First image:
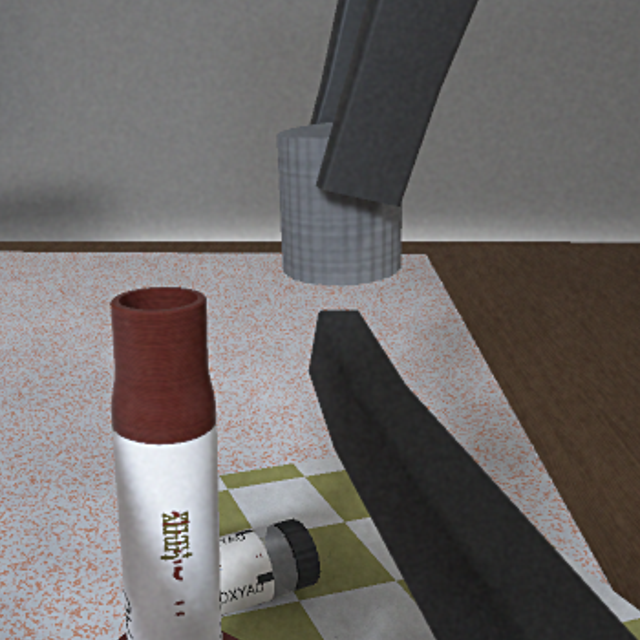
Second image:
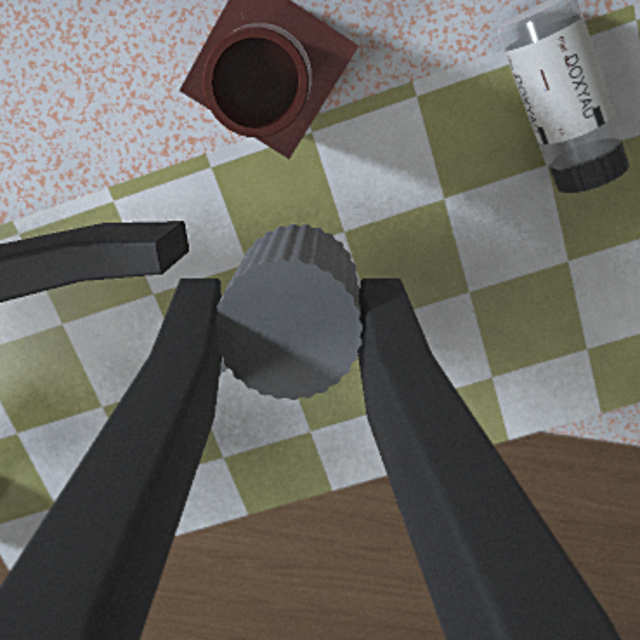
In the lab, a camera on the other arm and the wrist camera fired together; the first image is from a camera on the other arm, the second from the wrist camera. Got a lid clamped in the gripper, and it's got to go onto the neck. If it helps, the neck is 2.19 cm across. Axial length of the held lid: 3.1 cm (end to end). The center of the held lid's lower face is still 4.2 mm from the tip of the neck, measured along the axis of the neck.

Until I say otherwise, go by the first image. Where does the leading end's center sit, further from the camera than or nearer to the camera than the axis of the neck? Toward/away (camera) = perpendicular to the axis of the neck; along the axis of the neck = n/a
Further
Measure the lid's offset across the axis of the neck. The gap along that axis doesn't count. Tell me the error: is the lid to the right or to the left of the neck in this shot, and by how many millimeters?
To the right, 41.1 millimeters
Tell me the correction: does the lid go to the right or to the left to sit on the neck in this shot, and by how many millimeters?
To the left, 41.1 millimeters
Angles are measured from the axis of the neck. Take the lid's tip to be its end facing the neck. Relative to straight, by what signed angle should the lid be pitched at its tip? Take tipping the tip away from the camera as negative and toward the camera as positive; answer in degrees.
+4.6°
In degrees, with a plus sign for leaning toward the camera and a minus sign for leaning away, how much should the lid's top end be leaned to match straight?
-4.6°
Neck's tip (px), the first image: [158, 298]
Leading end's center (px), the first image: [340, 267]
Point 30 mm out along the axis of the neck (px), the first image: [151, 163]
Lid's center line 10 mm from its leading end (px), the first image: [340, 224]
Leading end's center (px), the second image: [298, 282]
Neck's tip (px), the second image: [255, 83]
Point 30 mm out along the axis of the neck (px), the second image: [248, 93]
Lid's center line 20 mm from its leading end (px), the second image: [291, 311]
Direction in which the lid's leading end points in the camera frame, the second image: [0.08, -0.27, 0.96]
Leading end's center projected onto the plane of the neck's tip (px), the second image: [297, 276]
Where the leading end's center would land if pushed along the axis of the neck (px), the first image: [339, 284]
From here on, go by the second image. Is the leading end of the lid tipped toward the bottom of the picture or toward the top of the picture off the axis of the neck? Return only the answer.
Down
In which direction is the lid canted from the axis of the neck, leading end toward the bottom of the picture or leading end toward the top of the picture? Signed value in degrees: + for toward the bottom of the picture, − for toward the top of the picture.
+3.1
